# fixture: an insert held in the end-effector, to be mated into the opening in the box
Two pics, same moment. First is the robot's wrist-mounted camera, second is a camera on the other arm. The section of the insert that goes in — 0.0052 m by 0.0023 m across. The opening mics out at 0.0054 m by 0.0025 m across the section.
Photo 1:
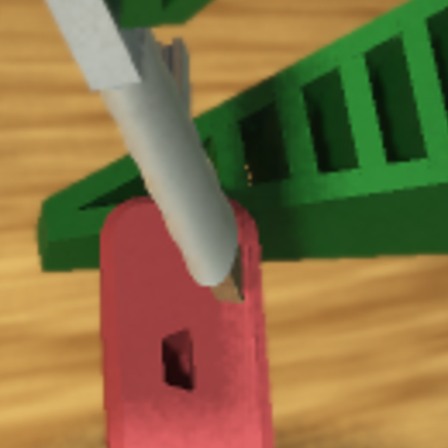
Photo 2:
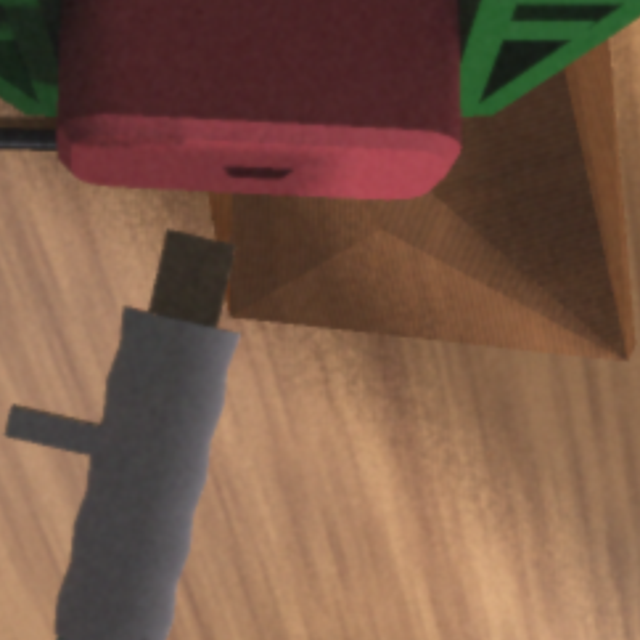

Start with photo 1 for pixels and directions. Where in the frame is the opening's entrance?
(178, 360)
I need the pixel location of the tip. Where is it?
(229, 278)
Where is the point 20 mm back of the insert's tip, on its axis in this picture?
(160, 135)
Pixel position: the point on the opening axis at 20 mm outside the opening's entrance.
(188, 269)
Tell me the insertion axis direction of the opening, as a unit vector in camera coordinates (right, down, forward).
[0.01, 0.31, 0.95]
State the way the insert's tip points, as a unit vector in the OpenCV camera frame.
[0.31, 0.46, 0.83]
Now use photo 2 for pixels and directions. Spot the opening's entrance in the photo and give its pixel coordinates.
(256, 172)
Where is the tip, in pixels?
(201, 237)
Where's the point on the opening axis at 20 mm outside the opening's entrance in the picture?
(253, 430)
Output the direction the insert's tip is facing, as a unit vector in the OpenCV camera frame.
[0.23, -0.97, -0.10]
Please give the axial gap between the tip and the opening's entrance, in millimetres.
6.6 mm
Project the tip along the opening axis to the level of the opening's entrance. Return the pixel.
(203, 151)
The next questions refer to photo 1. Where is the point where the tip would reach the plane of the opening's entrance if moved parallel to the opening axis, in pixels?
(224, 307)
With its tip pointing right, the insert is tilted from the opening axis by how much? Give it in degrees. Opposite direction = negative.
+19
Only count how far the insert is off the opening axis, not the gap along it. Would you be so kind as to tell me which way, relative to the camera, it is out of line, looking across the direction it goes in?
Away from the camera
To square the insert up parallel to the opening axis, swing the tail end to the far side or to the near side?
near side
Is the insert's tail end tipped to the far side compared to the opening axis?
yes
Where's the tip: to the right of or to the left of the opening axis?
right
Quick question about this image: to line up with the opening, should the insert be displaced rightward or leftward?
It should be displaced leftward.
